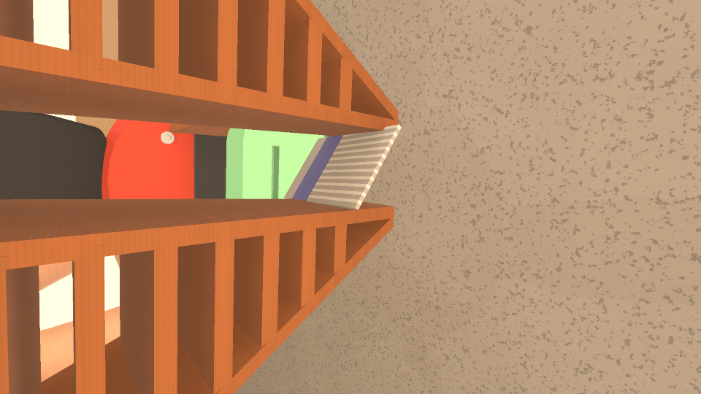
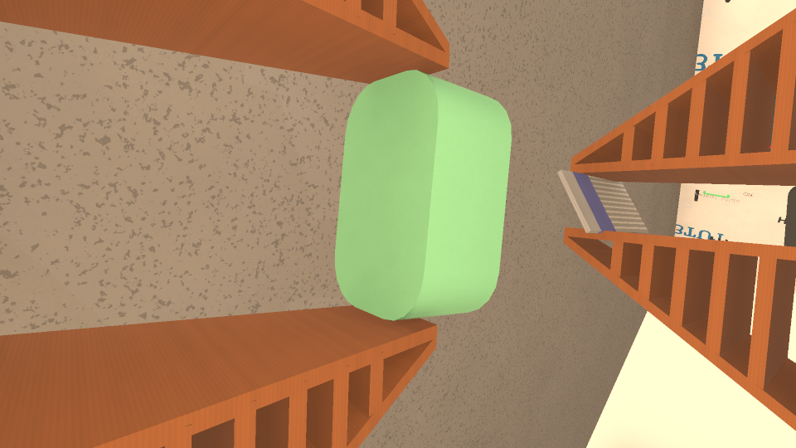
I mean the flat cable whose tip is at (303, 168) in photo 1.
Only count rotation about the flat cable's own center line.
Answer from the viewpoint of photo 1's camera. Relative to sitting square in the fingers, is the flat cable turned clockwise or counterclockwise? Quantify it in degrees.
clockwise, 31°
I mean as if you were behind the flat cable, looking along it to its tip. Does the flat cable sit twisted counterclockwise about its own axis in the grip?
no
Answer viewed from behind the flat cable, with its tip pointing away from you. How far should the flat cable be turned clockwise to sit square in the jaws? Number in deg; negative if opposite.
-31
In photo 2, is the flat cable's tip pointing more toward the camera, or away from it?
toward
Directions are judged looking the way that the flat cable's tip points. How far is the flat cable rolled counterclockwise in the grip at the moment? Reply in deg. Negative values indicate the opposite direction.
-31
